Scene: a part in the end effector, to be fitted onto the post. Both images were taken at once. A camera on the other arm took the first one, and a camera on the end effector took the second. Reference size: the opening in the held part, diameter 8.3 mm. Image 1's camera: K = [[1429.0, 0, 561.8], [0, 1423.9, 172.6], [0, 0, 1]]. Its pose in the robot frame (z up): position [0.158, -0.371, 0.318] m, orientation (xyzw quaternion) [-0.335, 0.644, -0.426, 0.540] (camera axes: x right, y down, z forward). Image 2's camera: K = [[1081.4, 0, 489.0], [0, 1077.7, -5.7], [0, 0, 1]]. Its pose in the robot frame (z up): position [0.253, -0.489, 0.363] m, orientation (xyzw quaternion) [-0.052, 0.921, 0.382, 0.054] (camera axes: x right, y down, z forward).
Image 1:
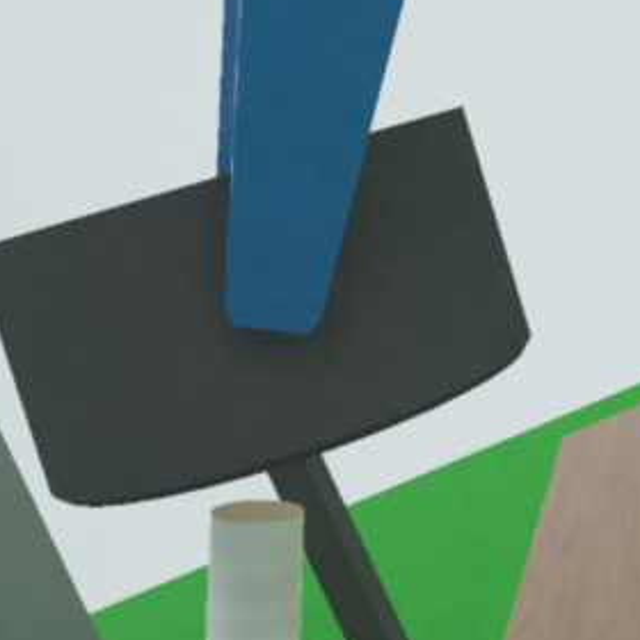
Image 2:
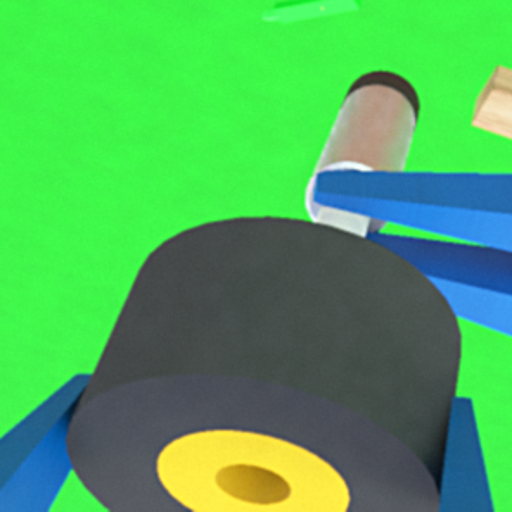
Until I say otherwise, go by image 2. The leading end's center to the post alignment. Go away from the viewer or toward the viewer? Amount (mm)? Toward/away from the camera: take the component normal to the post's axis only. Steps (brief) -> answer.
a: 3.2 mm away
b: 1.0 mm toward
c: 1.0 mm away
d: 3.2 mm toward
Image 2: leading end at (299, 322), post at (313, 306)
Image 1: leading end at (300, 412), post at (257, 510)
Let g be the gap along the axis, d the offset away from image 2's camera, and s the offset to the right in image 2
s ≈ -1.0 mm
In image 2 it looks 2.3 mm out along the axis: 0.6 g + 0.8 d = 2.3
In image 1 it looks 7.9 mm out along the axis: 0.97 g + 0.06 d - 0.24 s = 7.9
Solving: g = 8.1 mm, d = -3.2 mm
=> a
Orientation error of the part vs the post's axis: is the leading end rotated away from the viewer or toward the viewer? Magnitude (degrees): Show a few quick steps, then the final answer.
If it were straight, the part would be seen about 38° from end-on
It's seen about 56° from end-on
Its rear end leans 56 - 38 = 18° away from the viewer, so its leading end points toward the viewer
=> toward, 18°
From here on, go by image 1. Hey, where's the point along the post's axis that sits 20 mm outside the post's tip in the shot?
(264, 268)
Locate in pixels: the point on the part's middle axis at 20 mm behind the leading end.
(229, 182)
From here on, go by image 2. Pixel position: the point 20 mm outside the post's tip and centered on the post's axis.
(277, 411)
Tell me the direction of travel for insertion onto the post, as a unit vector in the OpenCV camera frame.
[0.05, -0.32, 0.94]
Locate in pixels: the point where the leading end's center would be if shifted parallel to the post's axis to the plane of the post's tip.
(312, 284)
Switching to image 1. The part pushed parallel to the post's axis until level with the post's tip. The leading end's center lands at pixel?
(297, 509)
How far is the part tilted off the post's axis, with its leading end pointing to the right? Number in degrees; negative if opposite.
19
